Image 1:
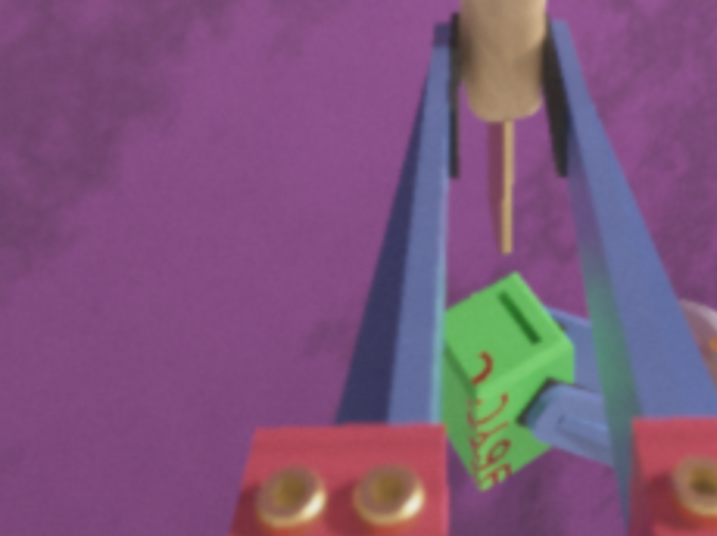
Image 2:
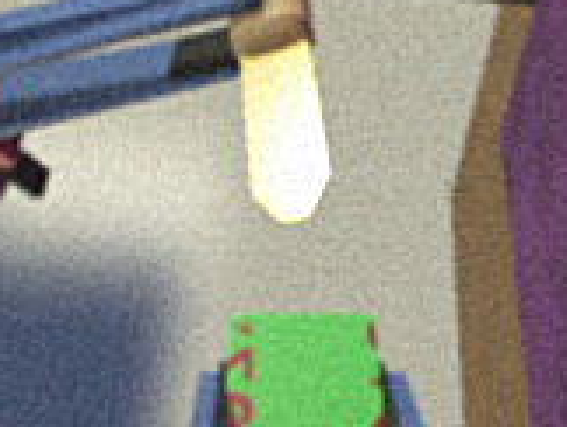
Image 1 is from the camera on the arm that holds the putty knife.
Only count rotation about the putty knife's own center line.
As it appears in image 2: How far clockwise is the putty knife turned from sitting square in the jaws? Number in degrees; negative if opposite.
12

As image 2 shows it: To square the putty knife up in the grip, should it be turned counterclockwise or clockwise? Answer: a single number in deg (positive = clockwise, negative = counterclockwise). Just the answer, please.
-12

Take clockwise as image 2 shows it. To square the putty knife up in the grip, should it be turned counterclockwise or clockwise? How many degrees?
counterclockwise, 12°
